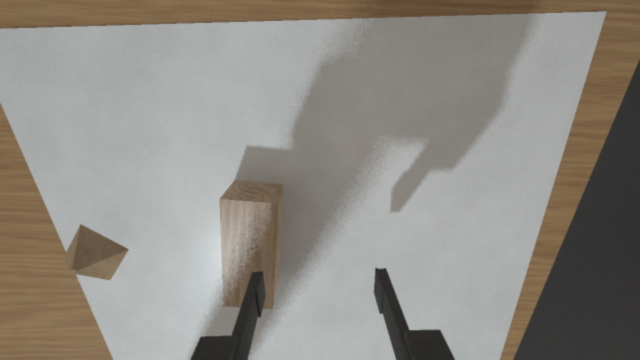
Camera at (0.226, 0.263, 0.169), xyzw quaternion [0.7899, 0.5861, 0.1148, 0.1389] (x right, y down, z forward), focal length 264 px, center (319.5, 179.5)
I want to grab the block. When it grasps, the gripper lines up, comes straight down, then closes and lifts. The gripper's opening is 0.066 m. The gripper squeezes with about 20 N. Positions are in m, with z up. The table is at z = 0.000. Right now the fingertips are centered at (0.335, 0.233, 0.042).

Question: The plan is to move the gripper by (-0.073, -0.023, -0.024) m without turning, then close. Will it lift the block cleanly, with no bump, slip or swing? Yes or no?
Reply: No

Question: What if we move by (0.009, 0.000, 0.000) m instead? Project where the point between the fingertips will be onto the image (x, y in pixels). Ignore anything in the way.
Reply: (323, 292)

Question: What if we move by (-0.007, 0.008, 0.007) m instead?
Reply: (329, 277)

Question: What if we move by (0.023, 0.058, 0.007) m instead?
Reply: (426, 296)

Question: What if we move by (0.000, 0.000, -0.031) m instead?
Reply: (318, 250)
